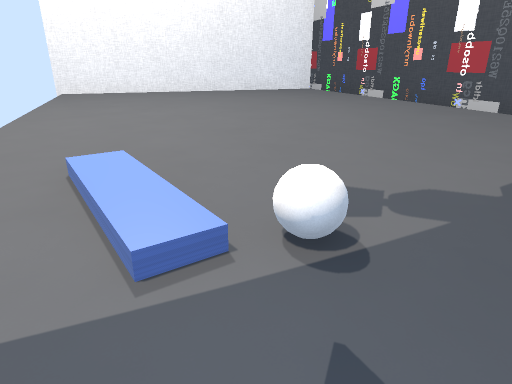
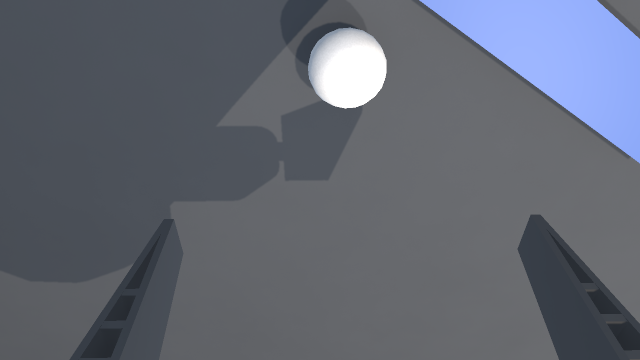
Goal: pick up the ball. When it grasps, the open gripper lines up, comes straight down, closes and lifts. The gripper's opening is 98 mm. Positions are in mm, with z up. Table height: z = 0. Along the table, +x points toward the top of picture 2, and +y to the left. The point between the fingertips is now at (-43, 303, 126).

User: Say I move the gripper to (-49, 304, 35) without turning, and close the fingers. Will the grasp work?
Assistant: No

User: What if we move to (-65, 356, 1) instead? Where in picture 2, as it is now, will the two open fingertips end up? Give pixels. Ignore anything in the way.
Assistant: (135, 90) and (326, 88)

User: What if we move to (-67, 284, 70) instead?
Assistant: (266, 177) and (507, 174)

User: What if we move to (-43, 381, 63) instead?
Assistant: (9, 119) and (265, 116)

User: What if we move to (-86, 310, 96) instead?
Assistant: (196, 258) and (447, 255)
